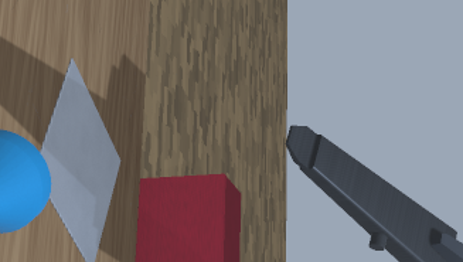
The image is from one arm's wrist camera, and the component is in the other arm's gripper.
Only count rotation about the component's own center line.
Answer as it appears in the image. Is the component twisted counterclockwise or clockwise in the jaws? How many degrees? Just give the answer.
6.6° clockwise
